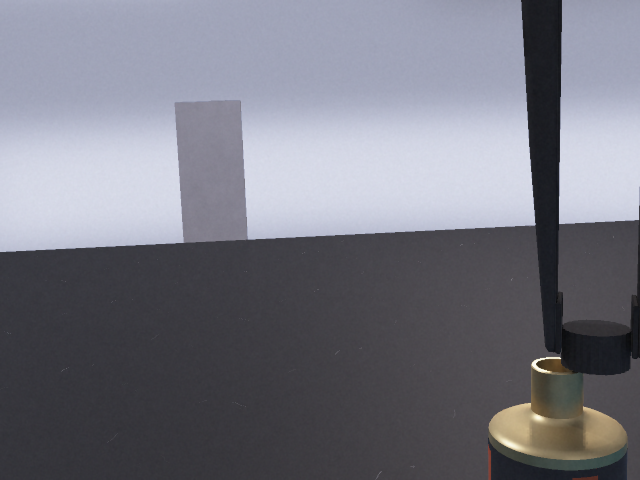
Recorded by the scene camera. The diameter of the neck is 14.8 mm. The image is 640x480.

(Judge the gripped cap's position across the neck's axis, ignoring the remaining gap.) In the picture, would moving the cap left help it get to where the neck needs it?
Yes

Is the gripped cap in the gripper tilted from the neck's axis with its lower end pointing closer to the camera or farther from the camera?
closer
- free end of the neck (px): (557, 365)
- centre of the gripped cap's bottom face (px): (595, 365)
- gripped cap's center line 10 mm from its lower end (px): (596, 331)
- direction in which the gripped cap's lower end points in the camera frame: [0.02, 0.99, 0.13]
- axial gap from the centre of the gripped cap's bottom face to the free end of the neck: 0.5 mm
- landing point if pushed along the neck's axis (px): (595, 366)
